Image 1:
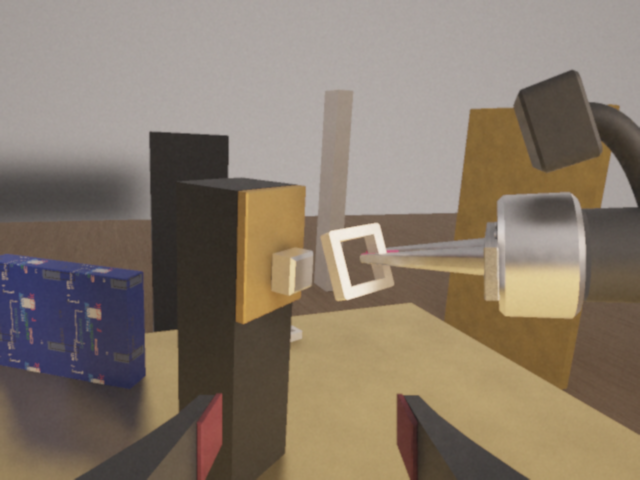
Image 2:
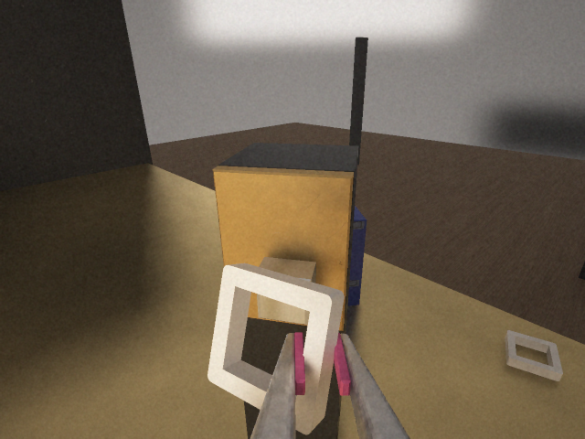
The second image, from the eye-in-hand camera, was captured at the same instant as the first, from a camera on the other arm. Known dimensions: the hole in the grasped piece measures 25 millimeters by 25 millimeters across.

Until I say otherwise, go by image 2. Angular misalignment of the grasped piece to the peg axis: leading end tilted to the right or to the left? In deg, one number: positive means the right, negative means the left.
25.7
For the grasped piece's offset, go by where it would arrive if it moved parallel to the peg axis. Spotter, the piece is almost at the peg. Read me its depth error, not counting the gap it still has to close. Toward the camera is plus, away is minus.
+12.2 mm
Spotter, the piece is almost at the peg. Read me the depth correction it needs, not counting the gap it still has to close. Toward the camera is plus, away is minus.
-12.2 mm
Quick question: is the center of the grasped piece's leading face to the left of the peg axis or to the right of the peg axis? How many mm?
Right, 2.9 mm
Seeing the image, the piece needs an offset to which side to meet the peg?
The left
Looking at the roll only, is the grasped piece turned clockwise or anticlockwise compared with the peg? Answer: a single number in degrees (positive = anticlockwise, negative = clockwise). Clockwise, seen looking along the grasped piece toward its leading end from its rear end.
-0.7
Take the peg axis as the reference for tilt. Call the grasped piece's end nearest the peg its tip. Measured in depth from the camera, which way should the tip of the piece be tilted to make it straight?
Toward the camera
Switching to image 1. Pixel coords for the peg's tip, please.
(303, 273)
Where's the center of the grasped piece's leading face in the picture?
(353, 262)
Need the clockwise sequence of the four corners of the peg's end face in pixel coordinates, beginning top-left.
(295, 261), (313, 255), (311, 284), (294, 292)
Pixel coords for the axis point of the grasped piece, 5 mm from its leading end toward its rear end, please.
(358, 260)
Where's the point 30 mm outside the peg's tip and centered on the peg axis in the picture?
(349, 284)
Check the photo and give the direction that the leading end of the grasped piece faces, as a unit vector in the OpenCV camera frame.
[-0.57, 0.20, 0.80]
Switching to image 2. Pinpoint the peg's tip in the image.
(282, 302)
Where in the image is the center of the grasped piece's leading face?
(279, 334)
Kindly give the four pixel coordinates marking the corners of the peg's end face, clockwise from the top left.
(258, 280), (305, 286), (304, 324), (261, 317)
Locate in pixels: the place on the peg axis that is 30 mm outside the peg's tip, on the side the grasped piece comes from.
(258, 364)
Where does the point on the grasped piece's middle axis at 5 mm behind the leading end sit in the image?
(270, 339)
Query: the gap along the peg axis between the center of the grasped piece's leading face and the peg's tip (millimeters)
27.7 mm
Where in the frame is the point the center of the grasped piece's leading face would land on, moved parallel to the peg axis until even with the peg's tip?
(298, 281)
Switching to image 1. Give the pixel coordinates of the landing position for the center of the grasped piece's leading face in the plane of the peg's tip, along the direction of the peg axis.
(311, 253)
